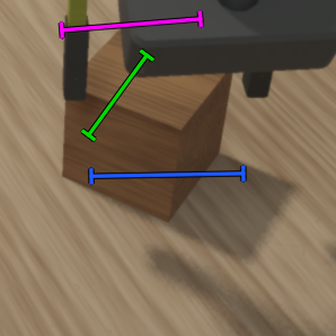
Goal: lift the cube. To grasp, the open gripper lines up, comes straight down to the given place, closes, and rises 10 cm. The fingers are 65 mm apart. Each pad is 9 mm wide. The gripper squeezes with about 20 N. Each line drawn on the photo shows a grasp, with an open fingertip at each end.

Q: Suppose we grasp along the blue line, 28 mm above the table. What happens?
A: It slips out as the fingers close.
